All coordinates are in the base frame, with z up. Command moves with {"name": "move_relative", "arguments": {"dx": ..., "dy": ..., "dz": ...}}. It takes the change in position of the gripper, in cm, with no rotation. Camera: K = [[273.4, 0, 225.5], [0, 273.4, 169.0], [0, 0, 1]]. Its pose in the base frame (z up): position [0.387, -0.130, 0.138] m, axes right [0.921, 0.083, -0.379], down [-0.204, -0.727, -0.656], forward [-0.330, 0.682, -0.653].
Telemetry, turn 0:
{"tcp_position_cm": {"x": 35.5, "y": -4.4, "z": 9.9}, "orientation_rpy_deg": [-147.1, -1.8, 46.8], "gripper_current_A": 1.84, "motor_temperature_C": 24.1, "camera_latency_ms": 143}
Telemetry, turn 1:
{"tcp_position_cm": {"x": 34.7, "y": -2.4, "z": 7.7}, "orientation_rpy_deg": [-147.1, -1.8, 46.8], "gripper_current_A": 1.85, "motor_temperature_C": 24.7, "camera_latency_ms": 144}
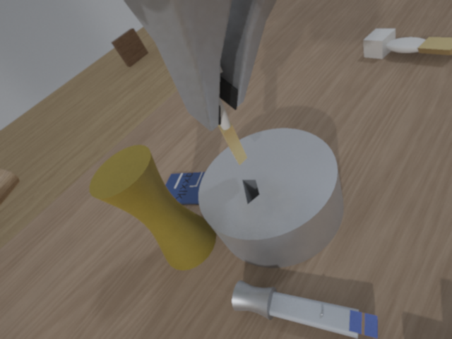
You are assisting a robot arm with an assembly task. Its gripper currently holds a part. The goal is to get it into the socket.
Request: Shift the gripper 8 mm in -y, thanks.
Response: {"name": "move_relative", "arguments": {"dx": 0.0, "dy": -0.8, "dz": 0.0}}
